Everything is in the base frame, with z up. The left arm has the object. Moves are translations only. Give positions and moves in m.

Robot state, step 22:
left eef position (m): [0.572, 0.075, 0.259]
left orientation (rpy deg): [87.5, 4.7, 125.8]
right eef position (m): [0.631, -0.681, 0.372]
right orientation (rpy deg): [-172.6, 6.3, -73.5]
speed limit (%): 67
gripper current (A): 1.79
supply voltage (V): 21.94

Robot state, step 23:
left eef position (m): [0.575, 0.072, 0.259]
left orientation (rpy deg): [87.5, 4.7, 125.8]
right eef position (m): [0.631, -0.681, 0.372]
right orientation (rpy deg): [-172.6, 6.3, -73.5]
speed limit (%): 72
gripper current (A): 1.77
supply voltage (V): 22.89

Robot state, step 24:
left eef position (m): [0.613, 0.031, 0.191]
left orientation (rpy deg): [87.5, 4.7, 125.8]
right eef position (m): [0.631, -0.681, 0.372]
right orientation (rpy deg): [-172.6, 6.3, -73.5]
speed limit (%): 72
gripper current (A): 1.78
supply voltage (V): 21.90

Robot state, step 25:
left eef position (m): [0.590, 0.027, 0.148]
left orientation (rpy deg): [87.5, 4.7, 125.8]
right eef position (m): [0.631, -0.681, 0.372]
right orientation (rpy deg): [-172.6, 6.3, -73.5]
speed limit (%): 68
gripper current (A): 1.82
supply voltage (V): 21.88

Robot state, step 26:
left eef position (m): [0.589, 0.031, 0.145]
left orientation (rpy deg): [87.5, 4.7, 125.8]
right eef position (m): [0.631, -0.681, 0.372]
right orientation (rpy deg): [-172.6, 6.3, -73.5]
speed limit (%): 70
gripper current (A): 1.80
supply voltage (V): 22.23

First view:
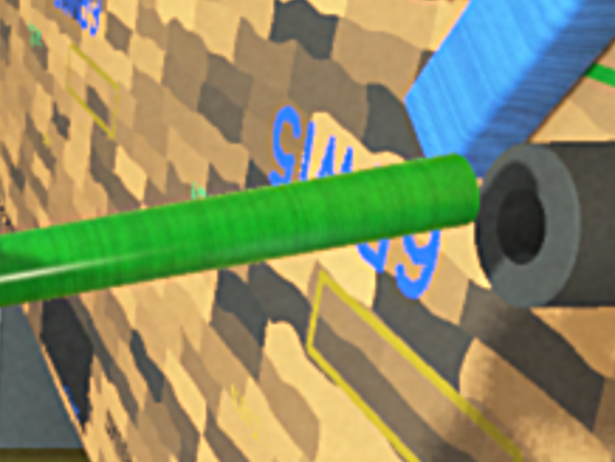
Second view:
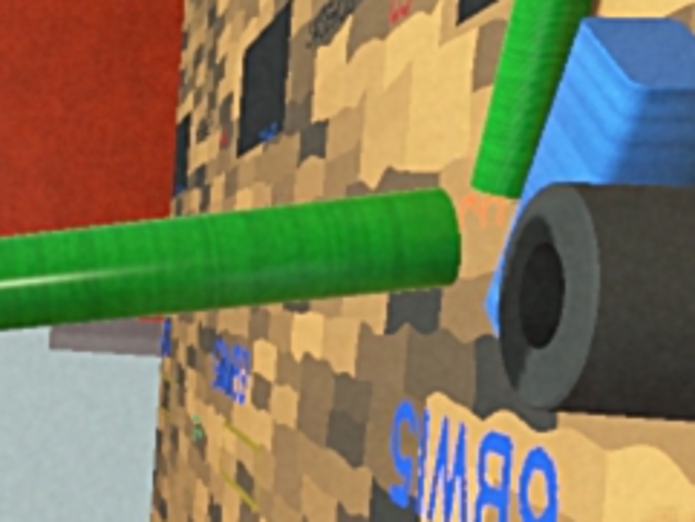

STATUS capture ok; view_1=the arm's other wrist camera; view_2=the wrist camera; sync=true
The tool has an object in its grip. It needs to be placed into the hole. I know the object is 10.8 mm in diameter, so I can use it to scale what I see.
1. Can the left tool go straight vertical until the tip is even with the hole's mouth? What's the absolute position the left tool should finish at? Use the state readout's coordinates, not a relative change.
[0.589, 0.031, 0.135]
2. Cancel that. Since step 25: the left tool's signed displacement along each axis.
[-0.001, 0.004, -0.003]
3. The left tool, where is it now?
[0.589, 0.031, 0.145]
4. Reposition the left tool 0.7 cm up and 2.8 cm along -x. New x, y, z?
[0.561, 0.031, 0.152]
